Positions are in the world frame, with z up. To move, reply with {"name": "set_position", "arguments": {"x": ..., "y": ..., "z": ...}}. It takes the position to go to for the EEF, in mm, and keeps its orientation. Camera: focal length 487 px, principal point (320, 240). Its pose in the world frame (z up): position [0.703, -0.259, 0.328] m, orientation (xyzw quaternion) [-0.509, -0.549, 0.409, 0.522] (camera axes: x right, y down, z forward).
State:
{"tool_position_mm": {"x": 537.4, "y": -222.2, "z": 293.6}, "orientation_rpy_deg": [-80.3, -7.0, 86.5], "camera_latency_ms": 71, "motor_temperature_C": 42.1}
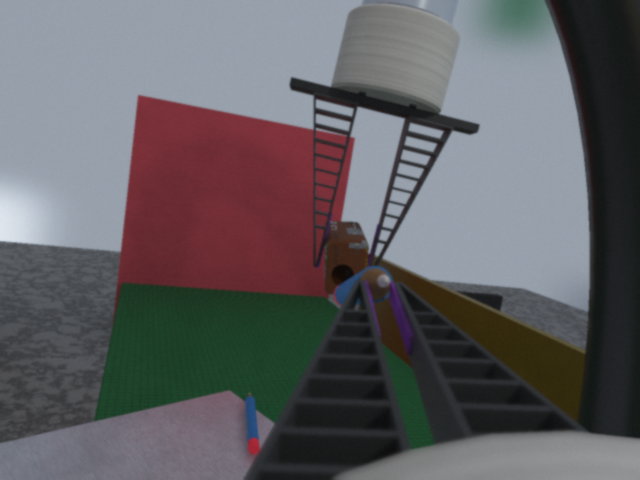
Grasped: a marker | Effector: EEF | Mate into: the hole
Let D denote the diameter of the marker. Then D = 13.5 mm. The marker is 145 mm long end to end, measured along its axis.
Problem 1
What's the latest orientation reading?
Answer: [-80.3, -7.0, 86.5]

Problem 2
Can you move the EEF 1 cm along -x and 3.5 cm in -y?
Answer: {"name": "set_position", "arguments": {"x": 527.4, "y": -257.2, "z": 293.6}}
